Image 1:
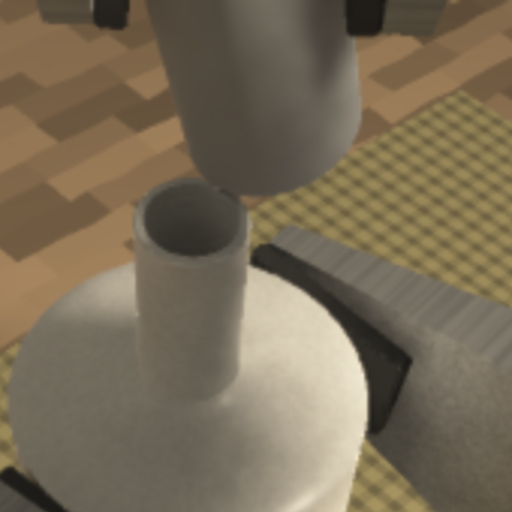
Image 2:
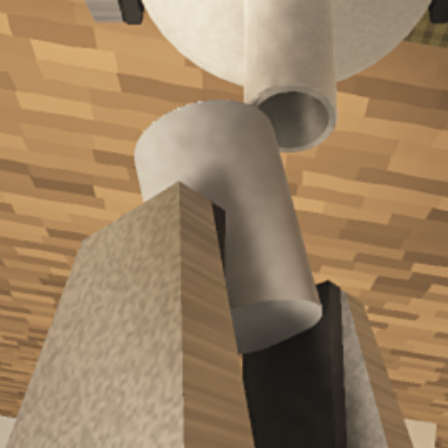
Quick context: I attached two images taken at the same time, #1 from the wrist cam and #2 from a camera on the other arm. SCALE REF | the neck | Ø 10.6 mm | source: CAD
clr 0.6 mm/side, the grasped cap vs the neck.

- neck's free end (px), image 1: (191,219)
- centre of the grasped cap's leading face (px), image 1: (273,125)
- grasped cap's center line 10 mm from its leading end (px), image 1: (253,26)
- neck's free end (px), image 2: (290,121)
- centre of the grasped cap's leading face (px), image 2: (204,147)
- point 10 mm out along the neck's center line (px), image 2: (291,197)
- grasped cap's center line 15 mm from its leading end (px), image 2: (235,273)
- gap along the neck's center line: 4.4 mm
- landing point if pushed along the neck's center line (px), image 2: (205,114)
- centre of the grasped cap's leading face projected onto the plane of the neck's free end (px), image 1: (269,168)
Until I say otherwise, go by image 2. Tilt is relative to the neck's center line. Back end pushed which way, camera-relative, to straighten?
Toward the camera.
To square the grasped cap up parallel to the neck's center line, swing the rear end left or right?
left
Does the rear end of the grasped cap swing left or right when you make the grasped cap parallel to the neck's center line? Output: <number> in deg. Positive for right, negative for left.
-14
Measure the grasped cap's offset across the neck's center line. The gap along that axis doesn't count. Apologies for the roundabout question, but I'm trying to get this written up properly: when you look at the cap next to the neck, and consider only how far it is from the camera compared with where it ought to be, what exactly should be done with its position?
Move it farther from the camera
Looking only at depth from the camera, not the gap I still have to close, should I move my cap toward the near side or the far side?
Toward the far side.
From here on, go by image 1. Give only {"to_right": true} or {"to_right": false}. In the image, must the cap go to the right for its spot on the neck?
{"to_right": false}
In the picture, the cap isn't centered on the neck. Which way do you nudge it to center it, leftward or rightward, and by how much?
Leftward, 6.7 mm
